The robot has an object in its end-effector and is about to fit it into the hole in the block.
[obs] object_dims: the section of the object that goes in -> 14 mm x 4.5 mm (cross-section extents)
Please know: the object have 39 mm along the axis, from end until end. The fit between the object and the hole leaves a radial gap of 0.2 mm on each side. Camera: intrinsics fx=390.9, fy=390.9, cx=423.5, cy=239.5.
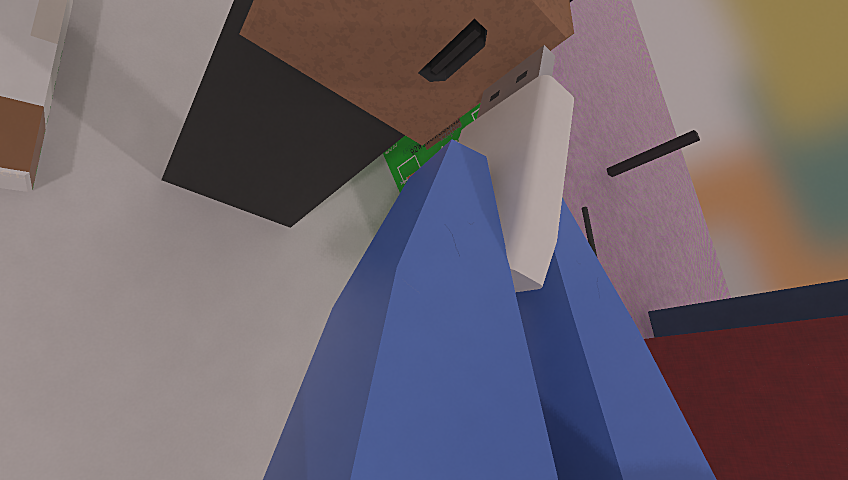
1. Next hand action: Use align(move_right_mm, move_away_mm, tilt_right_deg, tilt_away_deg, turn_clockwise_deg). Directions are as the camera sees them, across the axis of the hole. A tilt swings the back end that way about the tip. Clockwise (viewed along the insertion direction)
align(-11.5, -2.8, 10, 0, 4)
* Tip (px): (520, 76)
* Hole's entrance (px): (454, 56)
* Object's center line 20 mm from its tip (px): (501, 169)
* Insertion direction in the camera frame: [0.07, -0.89, 0.44]
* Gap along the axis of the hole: 2.9 mm
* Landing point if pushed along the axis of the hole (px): (519, 65)
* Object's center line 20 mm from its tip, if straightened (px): (525, 170)
